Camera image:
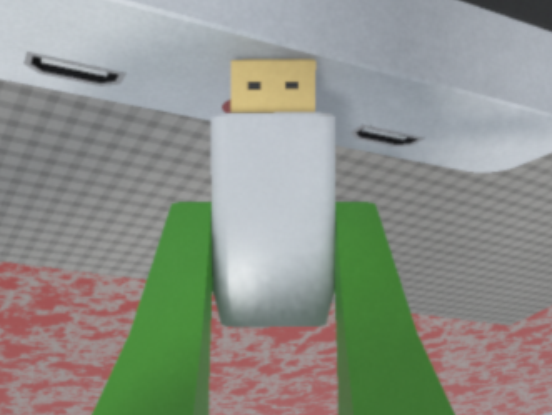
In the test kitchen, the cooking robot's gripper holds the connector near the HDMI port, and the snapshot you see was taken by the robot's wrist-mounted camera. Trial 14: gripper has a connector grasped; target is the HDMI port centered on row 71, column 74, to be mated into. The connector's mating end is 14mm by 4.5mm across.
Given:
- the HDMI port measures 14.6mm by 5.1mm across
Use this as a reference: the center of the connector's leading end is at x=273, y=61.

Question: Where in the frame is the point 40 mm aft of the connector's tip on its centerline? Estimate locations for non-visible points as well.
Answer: x=273, y=296
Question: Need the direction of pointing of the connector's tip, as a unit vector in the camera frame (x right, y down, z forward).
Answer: [0.00, -1.00, -0.06]
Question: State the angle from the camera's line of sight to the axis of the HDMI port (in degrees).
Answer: 63 deg
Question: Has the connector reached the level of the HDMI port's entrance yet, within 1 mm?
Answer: Yes
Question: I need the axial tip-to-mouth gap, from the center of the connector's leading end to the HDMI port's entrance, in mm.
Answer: 0.8 mm
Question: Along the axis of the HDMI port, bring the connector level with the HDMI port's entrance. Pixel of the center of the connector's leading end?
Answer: x=273, y=57
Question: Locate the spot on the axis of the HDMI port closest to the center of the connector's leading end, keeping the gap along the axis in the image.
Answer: x=74, y=75
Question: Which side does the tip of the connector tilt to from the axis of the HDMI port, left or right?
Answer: Left
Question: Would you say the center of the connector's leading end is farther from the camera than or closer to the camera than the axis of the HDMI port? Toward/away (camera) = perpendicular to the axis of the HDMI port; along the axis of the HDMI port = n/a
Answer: Closer
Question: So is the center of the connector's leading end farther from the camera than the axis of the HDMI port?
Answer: No
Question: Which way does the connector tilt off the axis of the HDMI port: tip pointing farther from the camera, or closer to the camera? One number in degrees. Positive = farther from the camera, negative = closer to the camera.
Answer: -19
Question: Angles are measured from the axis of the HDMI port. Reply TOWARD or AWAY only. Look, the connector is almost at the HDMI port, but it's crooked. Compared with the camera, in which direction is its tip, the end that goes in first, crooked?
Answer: TOWARD
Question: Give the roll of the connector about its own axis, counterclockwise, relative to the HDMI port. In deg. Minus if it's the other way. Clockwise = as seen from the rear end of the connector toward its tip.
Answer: 27
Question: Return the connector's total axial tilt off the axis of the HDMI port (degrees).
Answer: 19 deg
